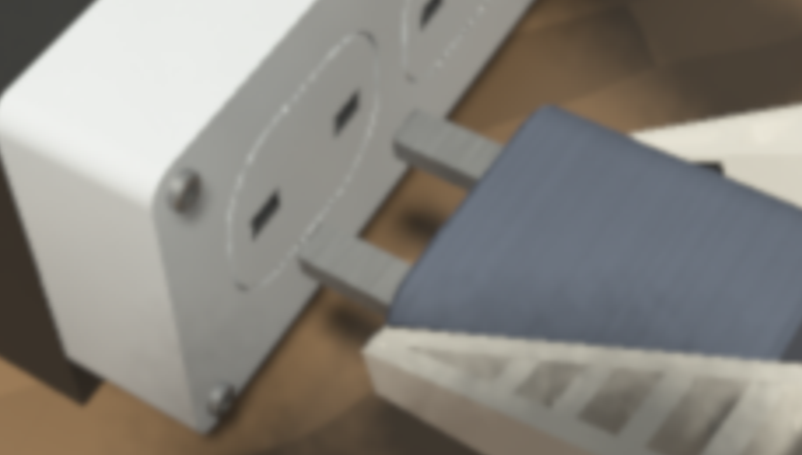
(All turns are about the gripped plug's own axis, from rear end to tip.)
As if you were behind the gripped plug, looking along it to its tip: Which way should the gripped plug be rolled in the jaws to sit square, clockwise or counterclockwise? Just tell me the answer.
clockwise

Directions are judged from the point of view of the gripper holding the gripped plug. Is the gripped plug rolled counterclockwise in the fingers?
yes

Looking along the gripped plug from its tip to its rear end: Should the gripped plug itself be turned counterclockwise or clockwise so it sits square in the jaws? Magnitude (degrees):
counterclockwise, 18°
